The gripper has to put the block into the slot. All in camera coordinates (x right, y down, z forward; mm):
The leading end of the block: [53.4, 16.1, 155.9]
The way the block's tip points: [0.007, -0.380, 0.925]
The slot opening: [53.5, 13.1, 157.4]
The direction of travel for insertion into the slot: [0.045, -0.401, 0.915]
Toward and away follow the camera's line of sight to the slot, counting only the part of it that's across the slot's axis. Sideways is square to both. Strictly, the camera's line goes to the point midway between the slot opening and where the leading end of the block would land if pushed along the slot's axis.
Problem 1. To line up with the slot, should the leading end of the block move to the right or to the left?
right

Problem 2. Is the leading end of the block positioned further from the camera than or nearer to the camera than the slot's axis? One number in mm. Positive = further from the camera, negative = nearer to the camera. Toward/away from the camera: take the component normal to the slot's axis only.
1.8

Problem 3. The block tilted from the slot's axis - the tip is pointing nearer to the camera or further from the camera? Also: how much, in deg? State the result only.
0 degrees

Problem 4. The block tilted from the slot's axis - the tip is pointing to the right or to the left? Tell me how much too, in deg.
3 degrees left
